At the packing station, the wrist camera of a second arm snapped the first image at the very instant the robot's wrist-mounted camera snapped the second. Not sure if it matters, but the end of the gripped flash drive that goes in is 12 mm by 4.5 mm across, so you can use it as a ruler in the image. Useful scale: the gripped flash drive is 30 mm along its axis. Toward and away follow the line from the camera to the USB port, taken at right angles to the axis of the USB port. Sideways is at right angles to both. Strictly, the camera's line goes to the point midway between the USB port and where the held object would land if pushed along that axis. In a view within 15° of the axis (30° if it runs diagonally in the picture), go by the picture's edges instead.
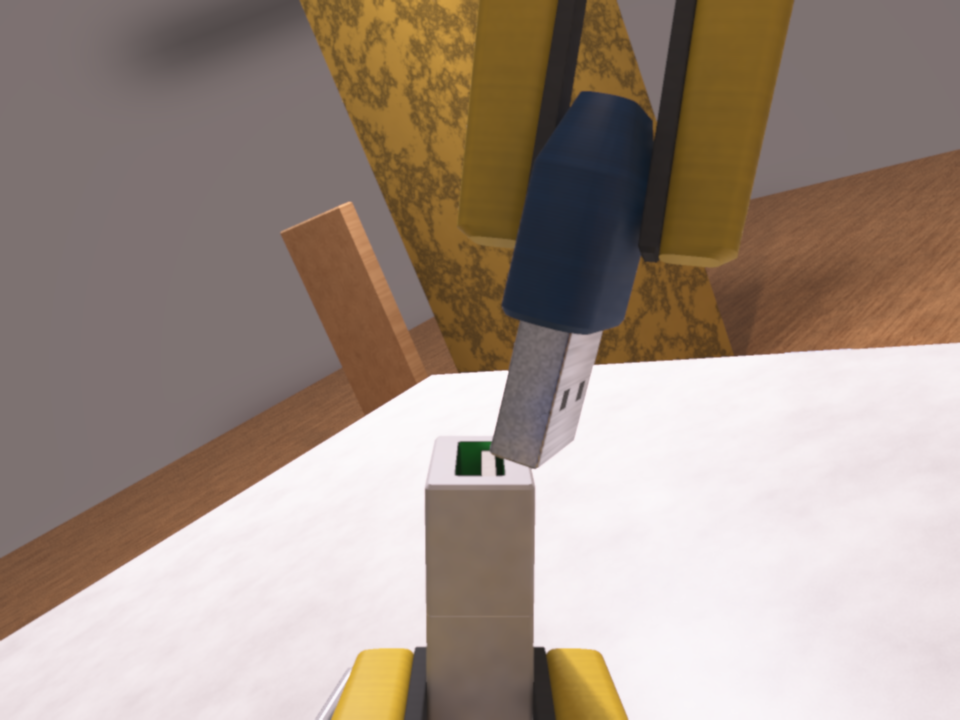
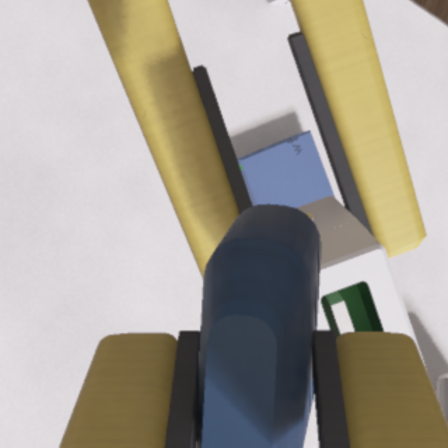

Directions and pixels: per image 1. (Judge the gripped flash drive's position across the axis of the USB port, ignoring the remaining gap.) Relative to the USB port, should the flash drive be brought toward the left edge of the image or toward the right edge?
It should be brought toward the left edge.

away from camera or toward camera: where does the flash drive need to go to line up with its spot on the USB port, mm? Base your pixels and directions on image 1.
away from camera, 10.1 mm

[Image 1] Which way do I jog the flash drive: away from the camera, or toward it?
away

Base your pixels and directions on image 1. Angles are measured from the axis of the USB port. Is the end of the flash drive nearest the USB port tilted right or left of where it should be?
left

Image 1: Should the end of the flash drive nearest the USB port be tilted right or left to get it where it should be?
right

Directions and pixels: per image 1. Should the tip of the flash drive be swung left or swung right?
It should be swung right.
